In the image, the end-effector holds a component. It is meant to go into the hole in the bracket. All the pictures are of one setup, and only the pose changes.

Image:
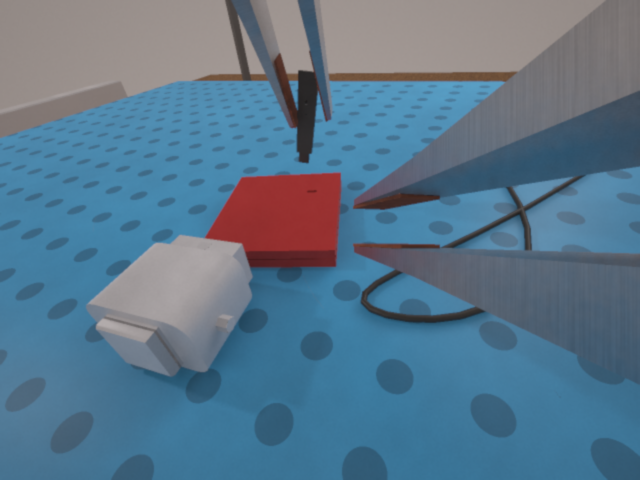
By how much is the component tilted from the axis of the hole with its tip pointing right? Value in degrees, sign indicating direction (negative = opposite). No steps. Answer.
-11
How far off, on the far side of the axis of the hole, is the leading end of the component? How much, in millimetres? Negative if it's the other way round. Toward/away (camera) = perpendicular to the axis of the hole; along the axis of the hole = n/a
-2
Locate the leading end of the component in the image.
(303, 162)
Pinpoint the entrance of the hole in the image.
(311, 191)
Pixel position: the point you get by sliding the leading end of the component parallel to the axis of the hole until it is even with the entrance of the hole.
(307, 193)

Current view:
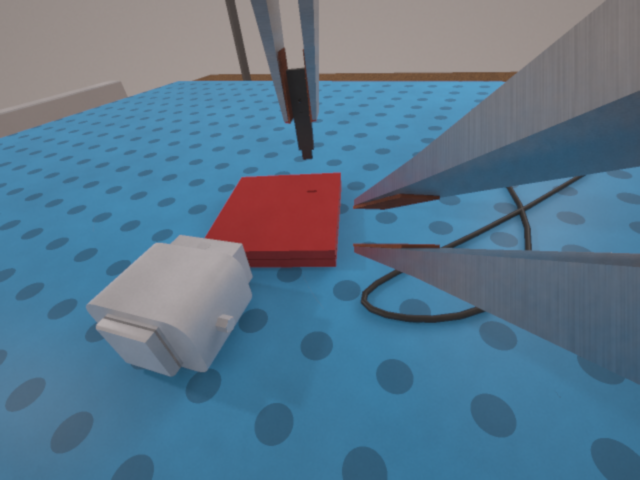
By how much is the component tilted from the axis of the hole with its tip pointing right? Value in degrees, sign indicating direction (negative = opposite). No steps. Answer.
0
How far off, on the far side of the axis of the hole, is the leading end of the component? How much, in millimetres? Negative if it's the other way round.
0
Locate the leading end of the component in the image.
(307, 158)
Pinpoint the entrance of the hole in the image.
(311, 191)
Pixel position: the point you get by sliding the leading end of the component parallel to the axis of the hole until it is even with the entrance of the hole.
(311, 191)

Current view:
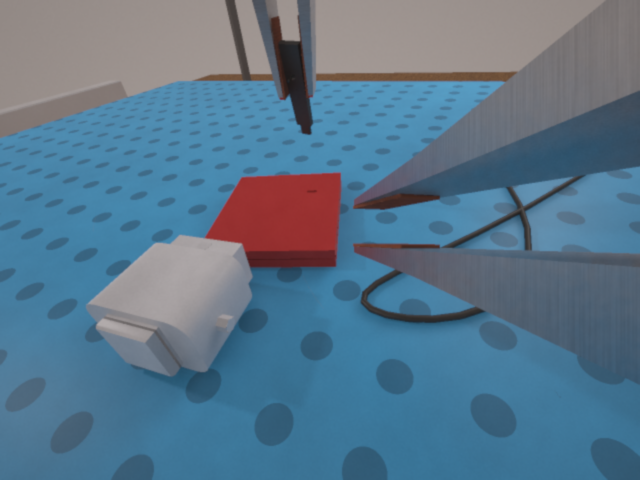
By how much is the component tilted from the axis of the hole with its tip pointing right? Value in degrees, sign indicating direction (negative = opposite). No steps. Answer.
+4
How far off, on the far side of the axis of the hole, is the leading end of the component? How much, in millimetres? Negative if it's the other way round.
+3
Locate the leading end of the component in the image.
(306, 133)
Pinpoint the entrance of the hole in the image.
(311, 191)
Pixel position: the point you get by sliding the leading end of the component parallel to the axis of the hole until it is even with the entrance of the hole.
(313, 189)

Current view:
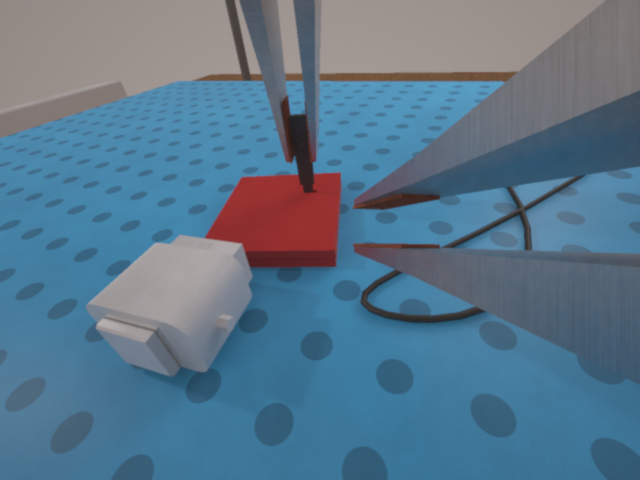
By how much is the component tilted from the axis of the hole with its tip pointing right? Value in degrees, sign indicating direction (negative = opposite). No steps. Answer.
0
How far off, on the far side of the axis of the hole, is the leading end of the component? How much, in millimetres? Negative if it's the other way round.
0
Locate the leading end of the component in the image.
(308, 191)
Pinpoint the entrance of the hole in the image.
(311, 191)
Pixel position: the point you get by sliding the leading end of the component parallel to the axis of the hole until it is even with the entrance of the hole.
(308, 192)

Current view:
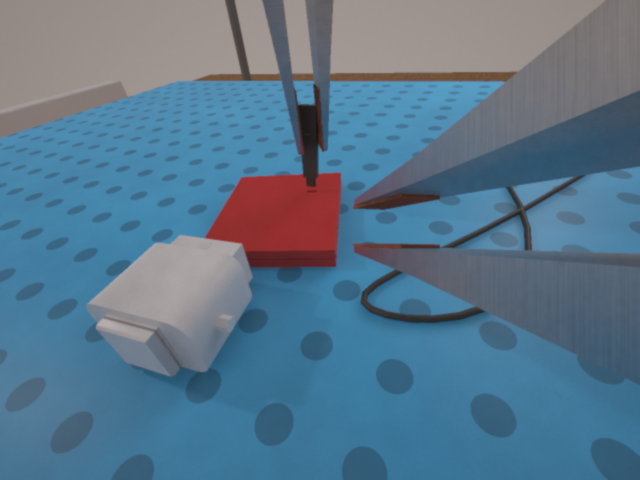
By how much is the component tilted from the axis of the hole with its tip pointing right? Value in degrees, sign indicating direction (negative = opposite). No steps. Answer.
-5
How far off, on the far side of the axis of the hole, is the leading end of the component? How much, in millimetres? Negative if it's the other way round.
0
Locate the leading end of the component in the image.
(311, 186)
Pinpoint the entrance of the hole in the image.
(311, 191)
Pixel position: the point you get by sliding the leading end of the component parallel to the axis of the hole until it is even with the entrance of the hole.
(311, 191)

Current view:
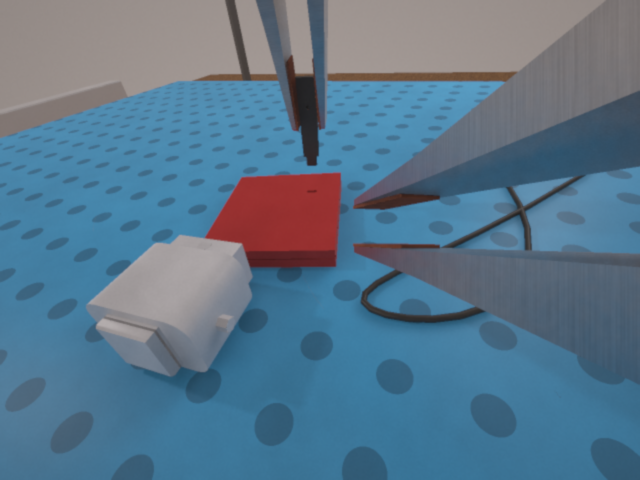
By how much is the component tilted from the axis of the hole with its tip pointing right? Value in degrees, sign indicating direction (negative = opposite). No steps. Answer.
-3
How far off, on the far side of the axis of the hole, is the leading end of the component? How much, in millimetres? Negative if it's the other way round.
-2
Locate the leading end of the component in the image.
(312, 165)
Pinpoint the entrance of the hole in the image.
(311, 191)
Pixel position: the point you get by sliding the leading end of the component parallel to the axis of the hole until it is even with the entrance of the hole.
(315, 192)

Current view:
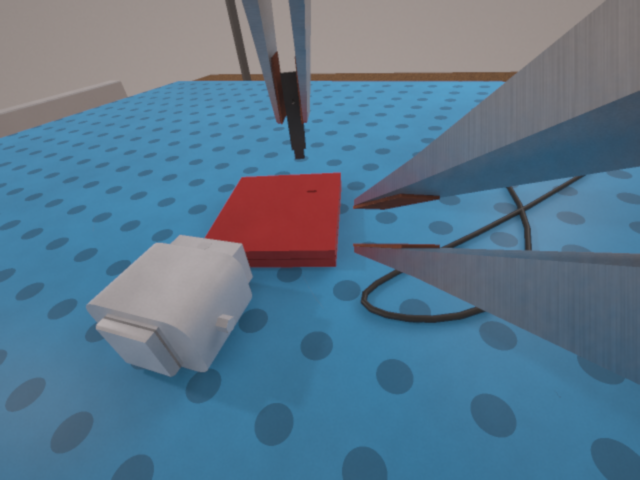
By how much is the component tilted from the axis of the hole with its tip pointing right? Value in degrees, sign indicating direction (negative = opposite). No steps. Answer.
-1
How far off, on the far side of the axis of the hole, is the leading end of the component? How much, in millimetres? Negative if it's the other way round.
+9
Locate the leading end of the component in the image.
(300, 158)
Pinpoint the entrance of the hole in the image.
(311, 191)
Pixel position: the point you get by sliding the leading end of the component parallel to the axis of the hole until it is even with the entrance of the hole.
(303, 186)

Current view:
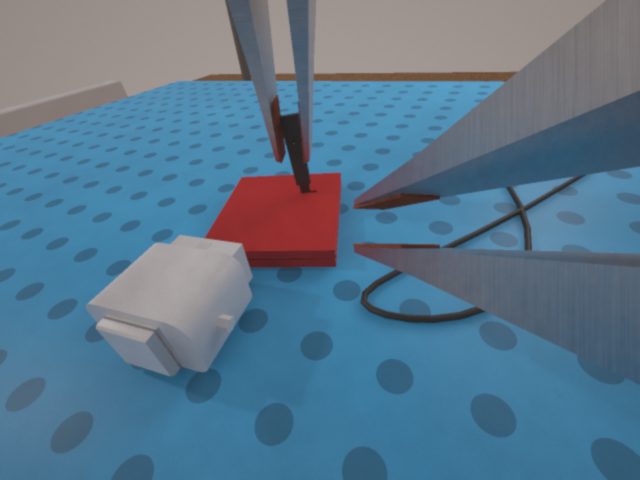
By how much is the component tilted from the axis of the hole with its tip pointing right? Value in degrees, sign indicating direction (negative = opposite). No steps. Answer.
+4
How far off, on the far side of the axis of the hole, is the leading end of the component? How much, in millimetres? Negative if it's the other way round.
-1
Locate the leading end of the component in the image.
(305, 192)
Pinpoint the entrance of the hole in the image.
(311, 191)
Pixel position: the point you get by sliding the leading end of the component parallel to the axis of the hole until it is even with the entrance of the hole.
(305, 193)
